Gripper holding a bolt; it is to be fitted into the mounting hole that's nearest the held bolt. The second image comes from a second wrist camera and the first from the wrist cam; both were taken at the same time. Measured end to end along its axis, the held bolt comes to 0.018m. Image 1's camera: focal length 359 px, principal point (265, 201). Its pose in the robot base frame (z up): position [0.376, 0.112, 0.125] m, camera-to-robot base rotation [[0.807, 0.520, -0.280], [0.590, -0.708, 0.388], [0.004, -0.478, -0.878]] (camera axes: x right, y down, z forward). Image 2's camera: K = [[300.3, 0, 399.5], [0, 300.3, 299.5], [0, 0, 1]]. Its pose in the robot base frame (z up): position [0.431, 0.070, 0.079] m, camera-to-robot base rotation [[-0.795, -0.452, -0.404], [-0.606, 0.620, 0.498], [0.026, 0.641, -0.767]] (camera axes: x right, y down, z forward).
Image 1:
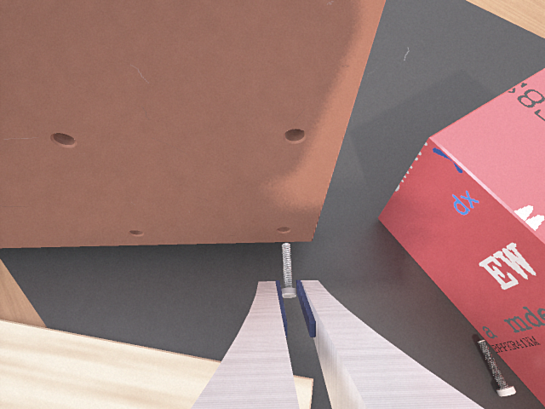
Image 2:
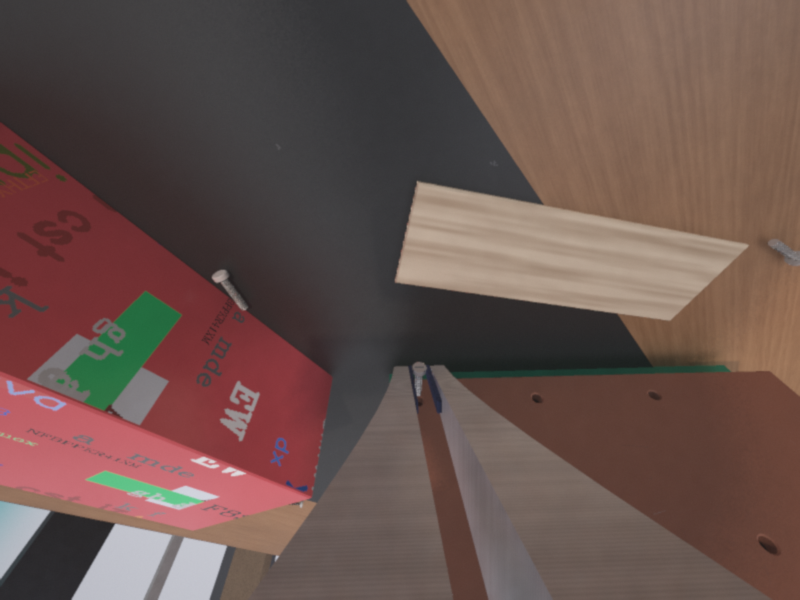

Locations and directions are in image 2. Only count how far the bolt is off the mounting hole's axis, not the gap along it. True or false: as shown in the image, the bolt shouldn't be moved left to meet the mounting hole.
True

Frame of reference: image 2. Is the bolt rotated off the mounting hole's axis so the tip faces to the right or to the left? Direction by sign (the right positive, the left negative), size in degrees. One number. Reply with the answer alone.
0

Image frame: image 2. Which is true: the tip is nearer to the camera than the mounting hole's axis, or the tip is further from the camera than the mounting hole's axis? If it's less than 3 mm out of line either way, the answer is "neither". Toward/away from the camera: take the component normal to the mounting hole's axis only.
neither
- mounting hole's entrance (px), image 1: (283, 230)
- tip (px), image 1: (286, 244)
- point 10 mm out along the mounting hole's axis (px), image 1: (285, 256)
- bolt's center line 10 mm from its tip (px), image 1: (287, 271)
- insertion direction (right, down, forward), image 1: [-0.02, -0.88, 0.48]
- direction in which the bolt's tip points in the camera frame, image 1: [-0.02, -0.88, 0.48]
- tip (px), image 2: (417, 393)
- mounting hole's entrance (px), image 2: (418, 401)
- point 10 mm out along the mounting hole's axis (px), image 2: (419, 388)
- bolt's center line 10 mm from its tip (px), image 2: (418, 379)
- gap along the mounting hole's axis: 5.4 mm
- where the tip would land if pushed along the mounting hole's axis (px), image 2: (417, 400)
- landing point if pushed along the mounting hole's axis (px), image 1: (285, 230)
